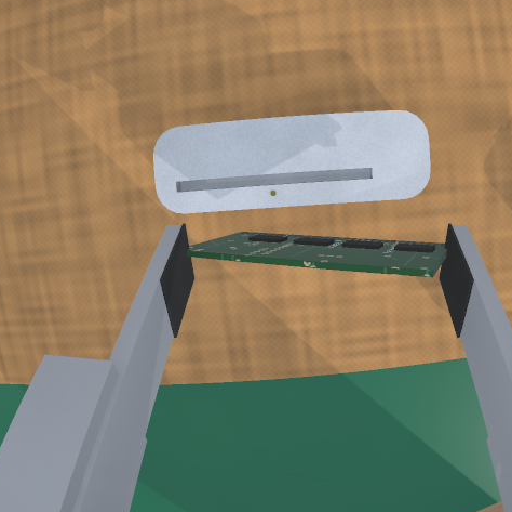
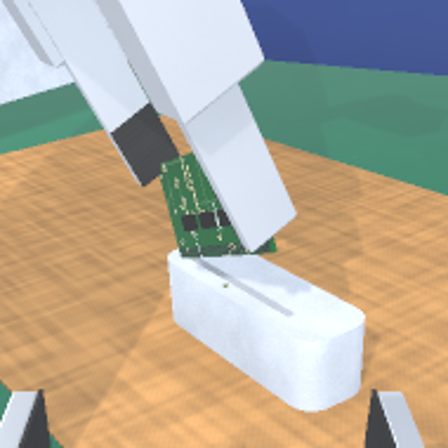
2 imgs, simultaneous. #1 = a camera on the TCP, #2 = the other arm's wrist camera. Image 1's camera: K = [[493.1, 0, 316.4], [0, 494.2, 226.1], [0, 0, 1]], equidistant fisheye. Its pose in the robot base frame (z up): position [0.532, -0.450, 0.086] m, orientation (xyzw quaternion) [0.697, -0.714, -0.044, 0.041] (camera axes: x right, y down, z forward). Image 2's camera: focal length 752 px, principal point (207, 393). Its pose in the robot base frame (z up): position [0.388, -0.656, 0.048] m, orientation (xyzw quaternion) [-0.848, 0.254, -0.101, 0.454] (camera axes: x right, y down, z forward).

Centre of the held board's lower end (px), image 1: (339, 239)
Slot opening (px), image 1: (272, 179)
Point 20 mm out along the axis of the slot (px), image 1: (266, 181)
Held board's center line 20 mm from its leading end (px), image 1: (313, 251)
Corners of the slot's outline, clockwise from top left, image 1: (175, 181), (371, 167), (372, 178), (176, 192)
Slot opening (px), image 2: (235, 282)
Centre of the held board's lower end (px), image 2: (223, 255)
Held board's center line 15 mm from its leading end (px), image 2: (212, 211)
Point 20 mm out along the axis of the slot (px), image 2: (233, 233)
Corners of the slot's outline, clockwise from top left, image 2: (184, 255), (191, 253), (296, 313), (287, 317)
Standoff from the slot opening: 23.7 mm
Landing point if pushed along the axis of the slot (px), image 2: (227, 317)
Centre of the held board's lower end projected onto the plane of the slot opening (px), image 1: (336, 229)
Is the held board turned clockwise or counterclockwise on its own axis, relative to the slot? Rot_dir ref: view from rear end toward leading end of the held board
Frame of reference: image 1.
Clockwise
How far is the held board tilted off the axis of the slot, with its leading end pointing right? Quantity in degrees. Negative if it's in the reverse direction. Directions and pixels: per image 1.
21
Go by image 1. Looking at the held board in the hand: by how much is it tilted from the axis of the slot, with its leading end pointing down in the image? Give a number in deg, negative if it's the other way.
-1
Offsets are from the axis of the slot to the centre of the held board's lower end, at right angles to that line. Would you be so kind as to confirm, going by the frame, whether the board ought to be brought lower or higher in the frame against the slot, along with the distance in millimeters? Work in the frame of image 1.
Higher, 17.2 mm
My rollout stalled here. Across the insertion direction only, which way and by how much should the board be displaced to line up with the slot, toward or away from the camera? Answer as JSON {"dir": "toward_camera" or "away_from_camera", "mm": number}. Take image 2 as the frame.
{"dir": "away_from_camera", "mm": 27.6}
